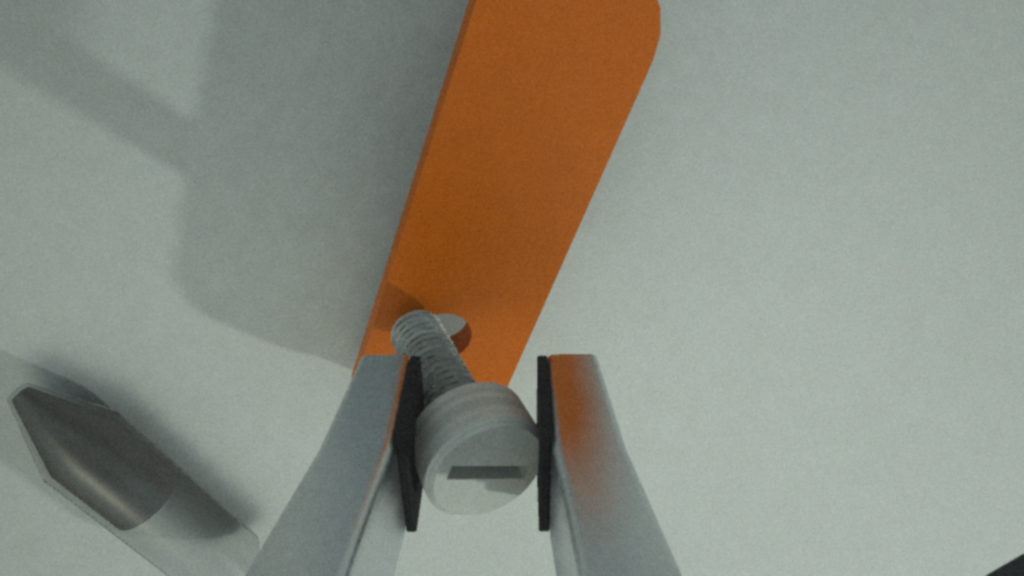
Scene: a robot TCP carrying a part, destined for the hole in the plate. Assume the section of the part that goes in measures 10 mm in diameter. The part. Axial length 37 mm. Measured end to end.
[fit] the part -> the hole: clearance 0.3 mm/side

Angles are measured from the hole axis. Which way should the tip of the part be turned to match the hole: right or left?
Right
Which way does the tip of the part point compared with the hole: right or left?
Left
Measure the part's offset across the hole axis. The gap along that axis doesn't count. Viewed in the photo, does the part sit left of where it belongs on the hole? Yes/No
Yes
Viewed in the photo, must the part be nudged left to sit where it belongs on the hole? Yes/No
No
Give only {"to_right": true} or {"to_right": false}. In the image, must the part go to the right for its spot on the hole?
{"to_right": true}
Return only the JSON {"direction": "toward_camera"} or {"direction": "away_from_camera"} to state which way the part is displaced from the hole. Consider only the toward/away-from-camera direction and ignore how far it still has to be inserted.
{"direction": "toward_camera"}
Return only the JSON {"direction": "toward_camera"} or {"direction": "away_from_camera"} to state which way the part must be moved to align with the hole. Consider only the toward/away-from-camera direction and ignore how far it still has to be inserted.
{"direction": "away_from_camera"}
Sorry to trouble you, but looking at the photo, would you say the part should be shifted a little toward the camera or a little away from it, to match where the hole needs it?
away
